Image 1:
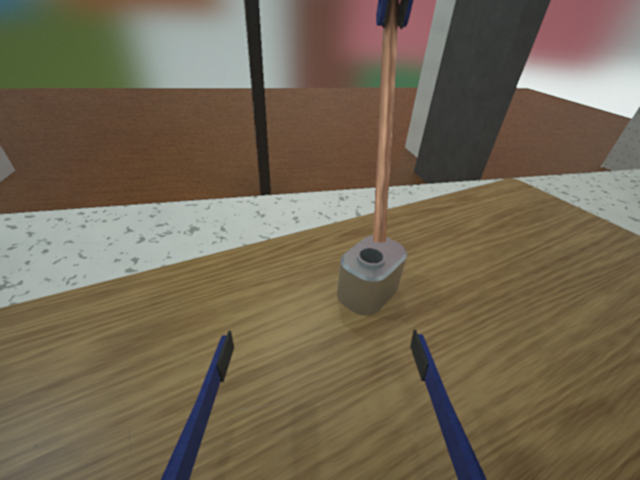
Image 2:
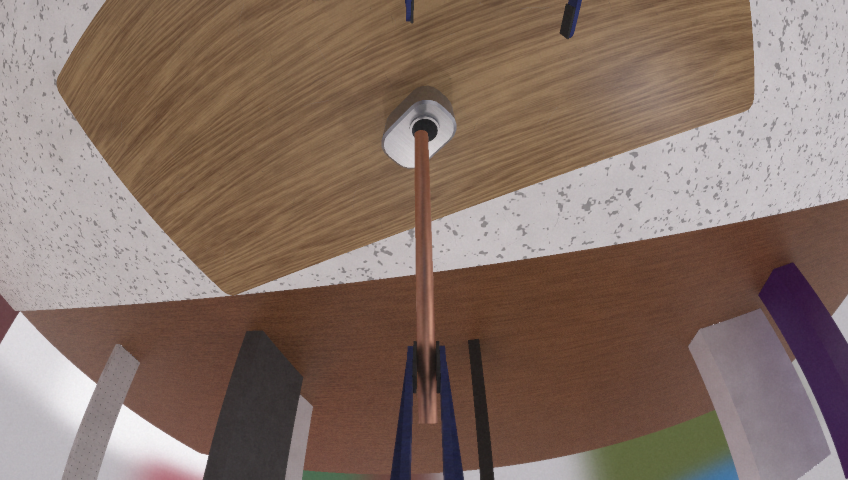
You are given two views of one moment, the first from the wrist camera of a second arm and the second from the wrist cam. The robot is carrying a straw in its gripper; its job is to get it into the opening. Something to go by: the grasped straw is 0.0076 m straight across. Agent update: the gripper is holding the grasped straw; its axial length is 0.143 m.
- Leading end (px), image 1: [379, 241]
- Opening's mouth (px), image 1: [371, 255]
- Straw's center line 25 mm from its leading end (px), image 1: [381, 198]
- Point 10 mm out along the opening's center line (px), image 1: [373, 243]
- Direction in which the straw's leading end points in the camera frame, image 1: [-0.01, 0.97, 0.23]
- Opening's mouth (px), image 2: [424, 130]
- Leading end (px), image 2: [421, 134]
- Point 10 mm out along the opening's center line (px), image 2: [424, 137]
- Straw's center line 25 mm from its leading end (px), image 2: [422, 171]
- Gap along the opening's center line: 14.4 mm
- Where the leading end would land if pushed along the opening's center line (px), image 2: [421, 125]
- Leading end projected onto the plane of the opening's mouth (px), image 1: [375, 259]
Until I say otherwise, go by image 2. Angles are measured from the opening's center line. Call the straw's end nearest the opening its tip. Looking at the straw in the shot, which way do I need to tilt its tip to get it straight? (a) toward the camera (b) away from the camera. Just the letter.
b
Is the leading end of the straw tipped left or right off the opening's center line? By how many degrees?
1 degree left
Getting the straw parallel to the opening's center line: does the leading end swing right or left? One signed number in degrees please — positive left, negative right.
-1
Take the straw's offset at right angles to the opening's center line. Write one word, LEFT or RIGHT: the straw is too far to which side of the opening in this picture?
LEFT
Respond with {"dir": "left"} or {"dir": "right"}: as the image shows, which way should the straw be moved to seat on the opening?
{"dir": "right"}
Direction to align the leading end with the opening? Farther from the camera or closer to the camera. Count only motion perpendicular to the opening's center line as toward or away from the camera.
Farther
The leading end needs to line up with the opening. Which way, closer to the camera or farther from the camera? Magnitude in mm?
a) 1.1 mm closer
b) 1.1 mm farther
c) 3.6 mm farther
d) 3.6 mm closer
c
